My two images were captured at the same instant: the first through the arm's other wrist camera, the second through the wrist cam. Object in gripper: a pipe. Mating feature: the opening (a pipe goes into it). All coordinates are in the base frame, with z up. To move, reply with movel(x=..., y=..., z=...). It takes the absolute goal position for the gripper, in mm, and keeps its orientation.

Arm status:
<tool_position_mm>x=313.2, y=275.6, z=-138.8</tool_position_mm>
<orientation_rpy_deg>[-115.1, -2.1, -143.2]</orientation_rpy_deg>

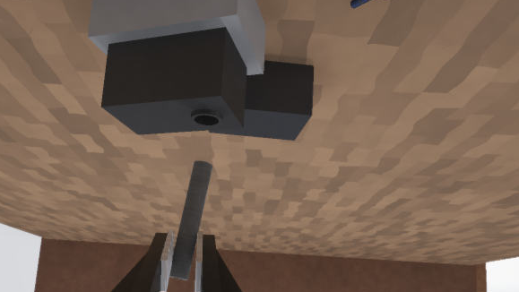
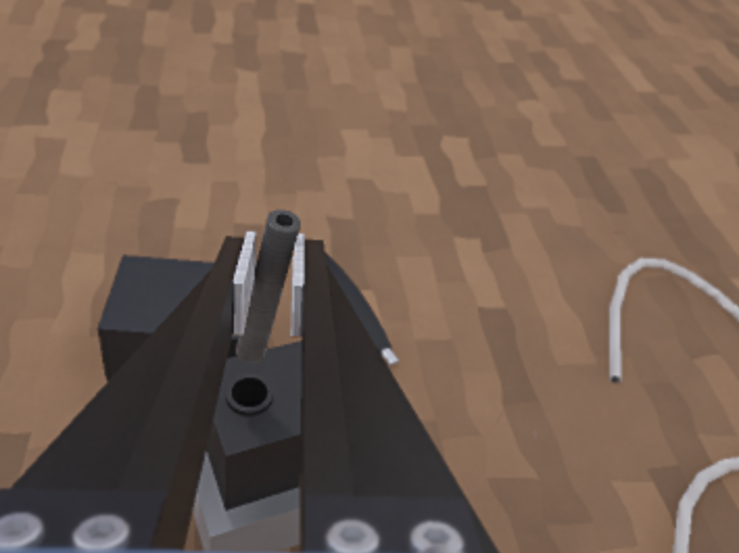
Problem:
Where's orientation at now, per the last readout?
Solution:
[-115.1, -2.1, -143.2]

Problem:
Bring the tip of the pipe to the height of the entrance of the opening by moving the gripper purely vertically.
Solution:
movel(x=313.2, y=275.6, z=-159.1)
